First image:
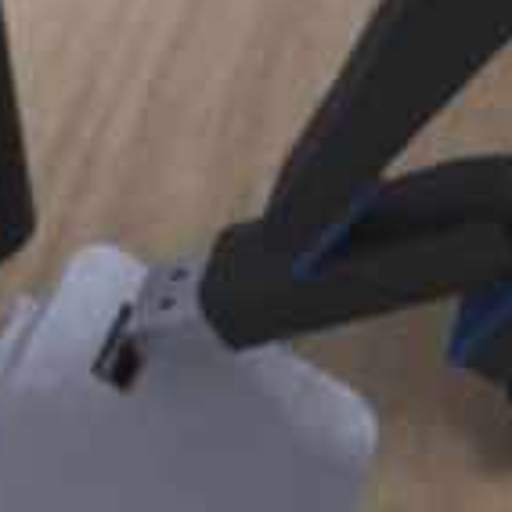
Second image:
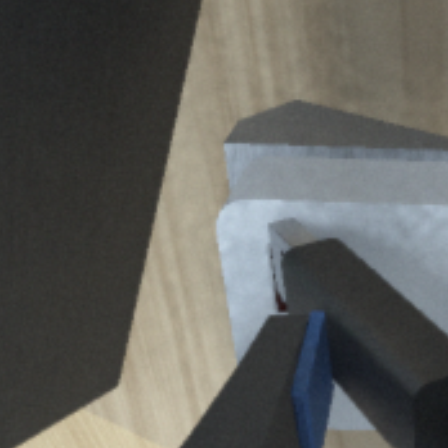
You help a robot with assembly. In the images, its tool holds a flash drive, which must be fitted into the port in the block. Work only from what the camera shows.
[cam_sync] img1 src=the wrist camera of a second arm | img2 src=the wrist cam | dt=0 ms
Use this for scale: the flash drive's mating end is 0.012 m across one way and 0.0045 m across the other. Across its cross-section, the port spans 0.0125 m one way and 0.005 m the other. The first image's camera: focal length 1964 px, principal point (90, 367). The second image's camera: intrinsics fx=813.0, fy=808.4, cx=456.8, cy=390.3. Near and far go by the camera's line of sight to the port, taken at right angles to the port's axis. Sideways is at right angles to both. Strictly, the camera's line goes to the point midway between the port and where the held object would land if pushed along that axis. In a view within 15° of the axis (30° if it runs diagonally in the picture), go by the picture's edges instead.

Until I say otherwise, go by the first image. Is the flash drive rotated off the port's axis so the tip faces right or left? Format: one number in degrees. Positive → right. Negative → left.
-30

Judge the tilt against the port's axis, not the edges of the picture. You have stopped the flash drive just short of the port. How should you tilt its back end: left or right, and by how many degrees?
Left, 30°

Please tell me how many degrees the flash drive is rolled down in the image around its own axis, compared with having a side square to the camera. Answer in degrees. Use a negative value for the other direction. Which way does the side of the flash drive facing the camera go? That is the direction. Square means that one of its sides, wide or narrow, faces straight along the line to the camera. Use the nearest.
35

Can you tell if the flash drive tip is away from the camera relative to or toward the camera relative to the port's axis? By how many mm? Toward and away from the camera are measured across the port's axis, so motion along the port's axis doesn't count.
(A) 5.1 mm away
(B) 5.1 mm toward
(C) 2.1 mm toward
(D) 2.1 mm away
A

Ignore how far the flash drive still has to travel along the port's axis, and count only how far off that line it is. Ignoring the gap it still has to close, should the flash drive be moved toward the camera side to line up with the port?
Yes
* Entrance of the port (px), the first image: (125, 346)
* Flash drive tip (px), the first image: (144, 313)
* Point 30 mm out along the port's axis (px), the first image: (241, 197)
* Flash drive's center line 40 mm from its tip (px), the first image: (439, 231)
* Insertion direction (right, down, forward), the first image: [-0.41, 0.54, 0.74]
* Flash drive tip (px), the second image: (285, 254)
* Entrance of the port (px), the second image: (288, 279)
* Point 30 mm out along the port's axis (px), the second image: (251, 389)
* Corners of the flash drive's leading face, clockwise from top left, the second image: (266, 222), (294, 216), (303, 284), (277, 291)
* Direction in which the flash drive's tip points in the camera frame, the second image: [-0.52, -0.50, 0.69]
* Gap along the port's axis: 1.2 mm
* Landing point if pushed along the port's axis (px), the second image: (286, 251)
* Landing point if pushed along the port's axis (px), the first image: (139, 318)
